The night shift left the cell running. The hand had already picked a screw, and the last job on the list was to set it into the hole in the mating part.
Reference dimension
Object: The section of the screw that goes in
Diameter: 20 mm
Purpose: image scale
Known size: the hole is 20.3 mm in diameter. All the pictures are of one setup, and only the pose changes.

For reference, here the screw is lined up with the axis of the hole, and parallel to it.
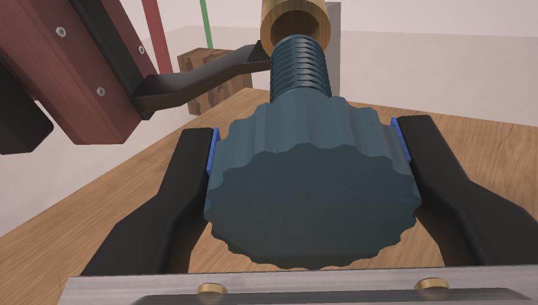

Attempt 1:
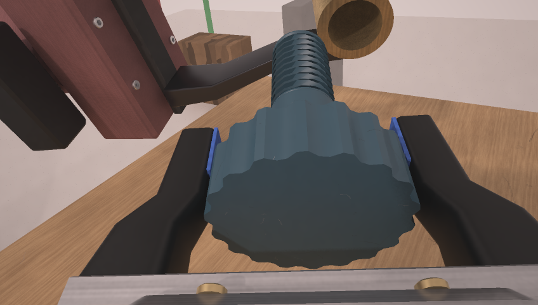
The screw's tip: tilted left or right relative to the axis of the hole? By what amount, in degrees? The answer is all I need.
1° right
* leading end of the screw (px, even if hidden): (299, 54)

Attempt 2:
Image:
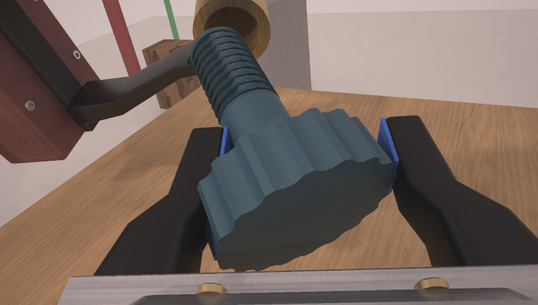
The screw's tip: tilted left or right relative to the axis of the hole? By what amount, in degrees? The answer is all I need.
19° left
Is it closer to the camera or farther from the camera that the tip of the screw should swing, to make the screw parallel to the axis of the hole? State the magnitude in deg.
5° farther
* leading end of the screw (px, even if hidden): (216, 50)

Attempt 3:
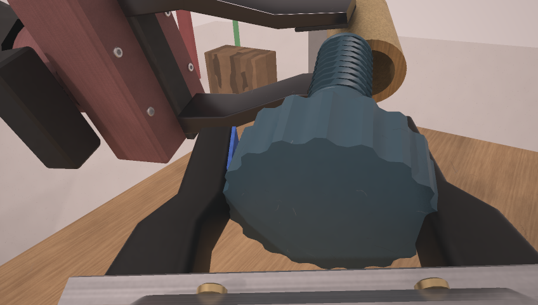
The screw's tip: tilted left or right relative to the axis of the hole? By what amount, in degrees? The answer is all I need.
7° right
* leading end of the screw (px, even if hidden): (344, 56)

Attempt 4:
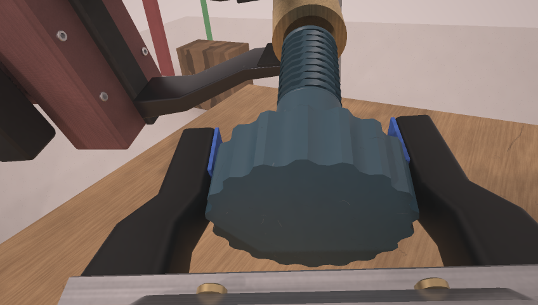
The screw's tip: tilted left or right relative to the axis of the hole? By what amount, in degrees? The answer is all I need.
4° right
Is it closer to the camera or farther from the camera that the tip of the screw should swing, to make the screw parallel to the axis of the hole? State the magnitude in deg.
3° farther
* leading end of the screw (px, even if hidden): (309, 49)

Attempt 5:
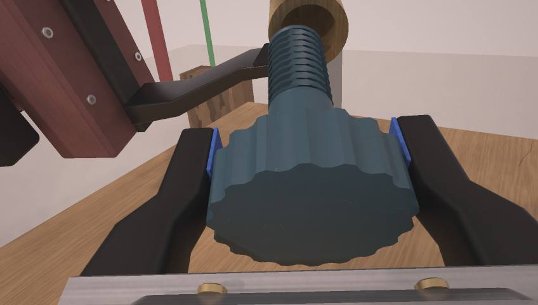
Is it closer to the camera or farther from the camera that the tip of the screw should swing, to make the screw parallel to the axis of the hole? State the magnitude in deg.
9° farther
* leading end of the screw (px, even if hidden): (295, 48)

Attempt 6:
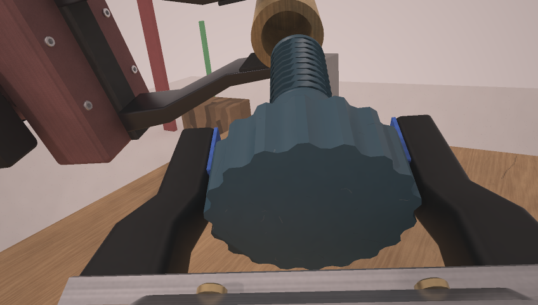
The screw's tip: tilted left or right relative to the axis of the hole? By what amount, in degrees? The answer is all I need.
1° right
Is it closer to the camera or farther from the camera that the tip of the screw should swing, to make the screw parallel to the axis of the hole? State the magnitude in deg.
8° farther
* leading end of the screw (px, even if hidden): (297, 58)

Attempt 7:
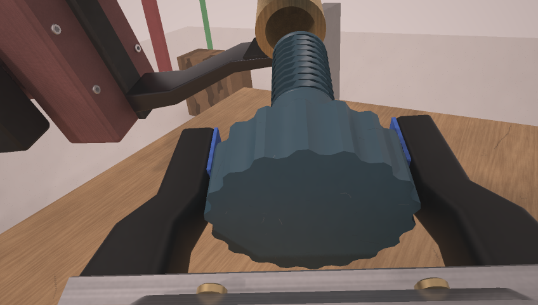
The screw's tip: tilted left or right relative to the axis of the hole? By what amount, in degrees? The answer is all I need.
1° right
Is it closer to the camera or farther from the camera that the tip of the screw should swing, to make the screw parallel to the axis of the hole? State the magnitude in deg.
2° farther
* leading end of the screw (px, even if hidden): (299, 54)
